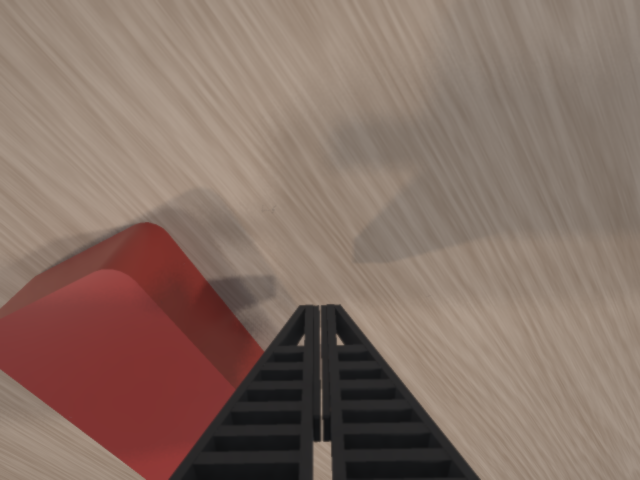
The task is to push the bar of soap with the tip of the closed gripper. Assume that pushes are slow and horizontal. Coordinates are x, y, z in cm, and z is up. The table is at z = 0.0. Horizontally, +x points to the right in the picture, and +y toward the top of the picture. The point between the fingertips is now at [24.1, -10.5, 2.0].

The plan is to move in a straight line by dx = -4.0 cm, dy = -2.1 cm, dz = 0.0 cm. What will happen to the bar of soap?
It slides along with almost no turn.
